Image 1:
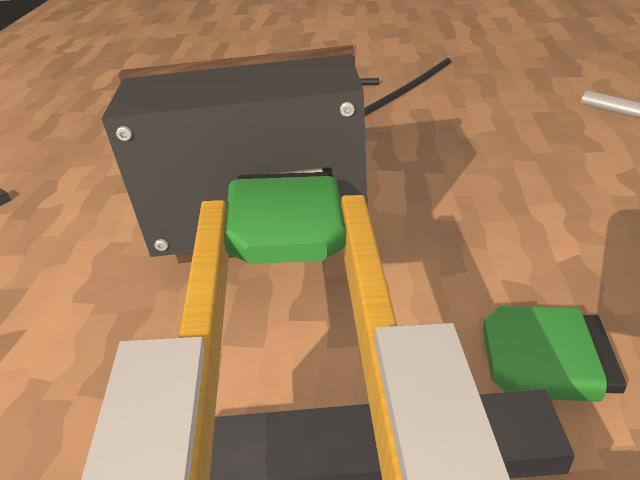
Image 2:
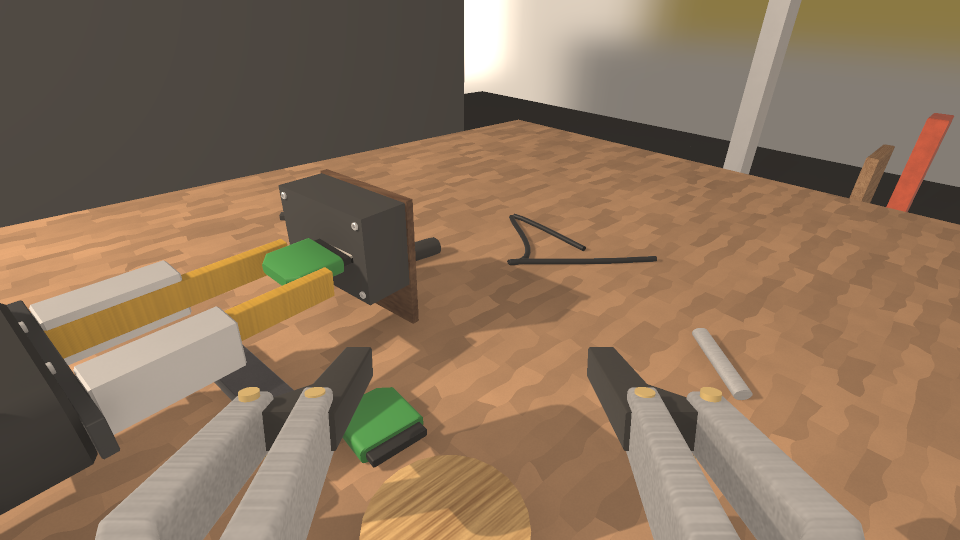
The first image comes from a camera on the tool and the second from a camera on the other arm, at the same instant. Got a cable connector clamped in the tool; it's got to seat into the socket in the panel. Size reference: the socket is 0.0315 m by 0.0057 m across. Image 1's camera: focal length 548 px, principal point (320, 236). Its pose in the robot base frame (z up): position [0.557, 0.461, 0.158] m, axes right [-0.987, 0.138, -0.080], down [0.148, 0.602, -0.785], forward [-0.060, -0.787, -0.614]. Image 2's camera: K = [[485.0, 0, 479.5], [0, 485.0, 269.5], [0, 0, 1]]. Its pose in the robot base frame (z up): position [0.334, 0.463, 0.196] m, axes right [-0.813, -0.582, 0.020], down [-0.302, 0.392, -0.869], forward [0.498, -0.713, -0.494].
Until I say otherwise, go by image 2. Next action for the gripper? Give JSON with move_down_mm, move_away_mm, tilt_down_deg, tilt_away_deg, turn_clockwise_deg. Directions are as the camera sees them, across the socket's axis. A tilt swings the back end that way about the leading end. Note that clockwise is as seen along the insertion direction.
{"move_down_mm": 0.8, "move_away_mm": -1.2, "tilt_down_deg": 0, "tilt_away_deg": 0, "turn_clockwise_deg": -5}
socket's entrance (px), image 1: (287, 178)
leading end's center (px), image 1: (283, 179)
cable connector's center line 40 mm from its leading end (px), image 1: (286, 253)
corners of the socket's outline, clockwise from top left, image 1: (240, 176), (332, 166), (333, 180), (242, 190)
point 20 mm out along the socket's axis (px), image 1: (289, 212)
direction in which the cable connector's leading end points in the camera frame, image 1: [-0.08, -0.61, 0.79]
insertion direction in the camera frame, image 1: [-0.08, -0.61, 0.79]
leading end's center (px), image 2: (334, 250)
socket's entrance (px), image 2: (336, 251)
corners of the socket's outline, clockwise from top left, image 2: (320, 239), (352, 255), (353, 263), (321, 247)
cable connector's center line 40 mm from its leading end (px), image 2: (274, 275)
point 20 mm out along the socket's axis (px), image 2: (307, 263)
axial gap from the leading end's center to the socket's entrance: 0 mm
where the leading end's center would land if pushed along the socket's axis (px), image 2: (335, 250)
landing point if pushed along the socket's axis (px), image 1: (283, 179)
